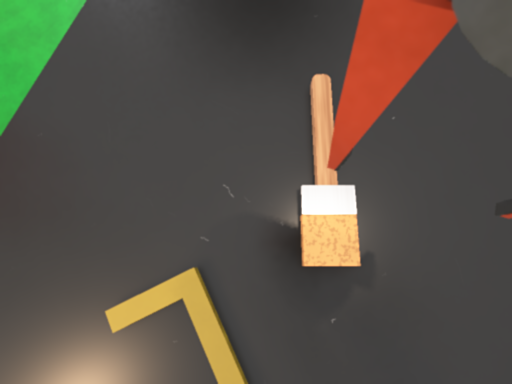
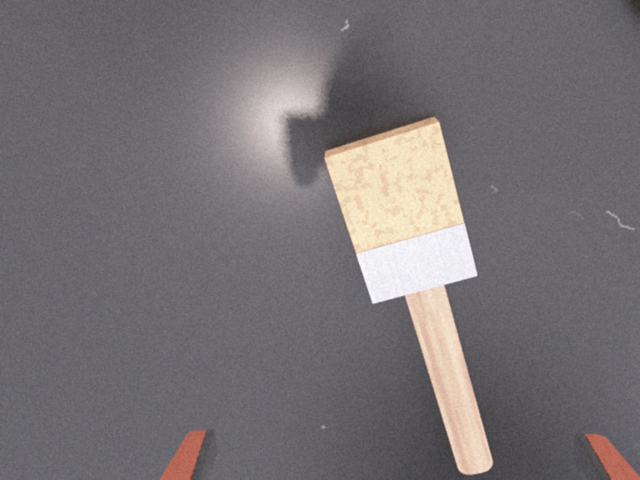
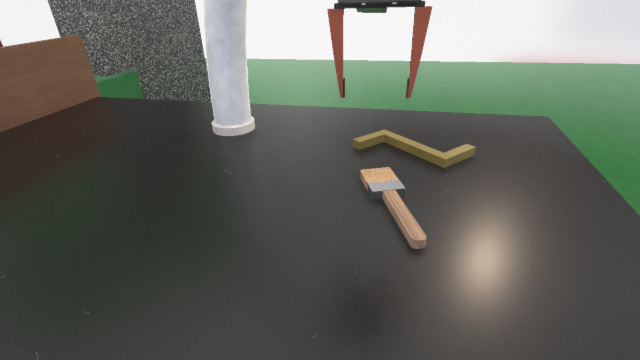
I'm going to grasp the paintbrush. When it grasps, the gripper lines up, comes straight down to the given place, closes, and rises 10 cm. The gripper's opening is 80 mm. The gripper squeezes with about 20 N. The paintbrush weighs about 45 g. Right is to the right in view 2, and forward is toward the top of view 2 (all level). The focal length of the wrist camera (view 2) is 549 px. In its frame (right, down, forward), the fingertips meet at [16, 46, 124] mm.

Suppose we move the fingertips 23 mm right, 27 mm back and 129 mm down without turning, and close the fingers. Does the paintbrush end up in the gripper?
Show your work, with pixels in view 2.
Open fingertips: [330, 286] and [505, 286]
Their height above the table: 8 mm
Way in: clear.
The fingers overlap it by 5 mm from their tips.
Width at the pads: 36 mm
Once gripped, the pads press on it about 15° from head-on.
Weight: about 45 g
Center of mass: [423, 285], 6 mm horizontally from the middle of where it's gripped
The pads can hold that.
Answer: Yes.

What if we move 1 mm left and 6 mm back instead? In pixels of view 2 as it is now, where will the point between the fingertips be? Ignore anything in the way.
[387, 460]

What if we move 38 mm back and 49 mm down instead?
[374, 424]
